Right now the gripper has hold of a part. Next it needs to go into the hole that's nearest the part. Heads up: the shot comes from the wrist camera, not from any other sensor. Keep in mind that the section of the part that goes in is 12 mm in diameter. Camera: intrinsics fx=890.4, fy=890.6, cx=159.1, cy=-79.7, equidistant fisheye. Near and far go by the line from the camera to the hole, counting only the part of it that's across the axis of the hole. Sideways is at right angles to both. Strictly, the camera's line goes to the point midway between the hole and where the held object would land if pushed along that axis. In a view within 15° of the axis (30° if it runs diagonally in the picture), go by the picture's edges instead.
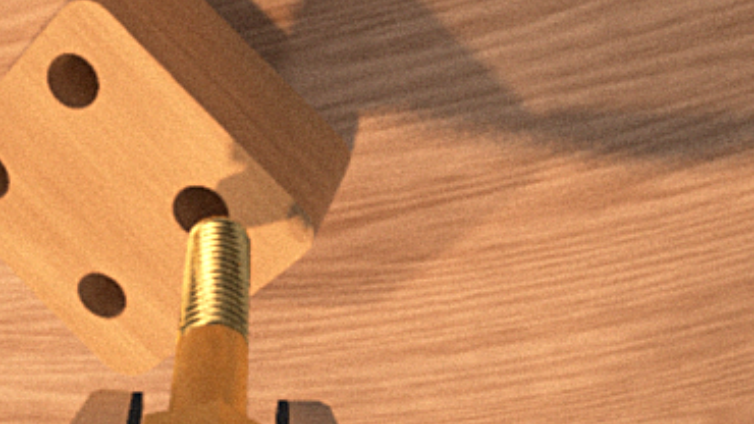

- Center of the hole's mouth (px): [200, 212]
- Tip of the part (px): [219, 240]
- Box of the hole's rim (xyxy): [172, 185, 229, 238]
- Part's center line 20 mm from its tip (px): [215, 308]
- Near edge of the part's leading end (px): [235, 219]
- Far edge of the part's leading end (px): [204, 260]
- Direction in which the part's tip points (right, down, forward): [0.10, -0.27, 0.96]
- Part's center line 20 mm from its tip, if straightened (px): [182, 293]
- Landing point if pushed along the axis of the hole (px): [237, 215]

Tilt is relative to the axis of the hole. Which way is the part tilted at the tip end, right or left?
Left

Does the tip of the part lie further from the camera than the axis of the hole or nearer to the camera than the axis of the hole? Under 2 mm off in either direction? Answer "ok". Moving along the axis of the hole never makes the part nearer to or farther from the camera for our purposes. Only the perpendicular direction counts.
Nearer
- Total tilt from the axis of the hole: 18 degrees
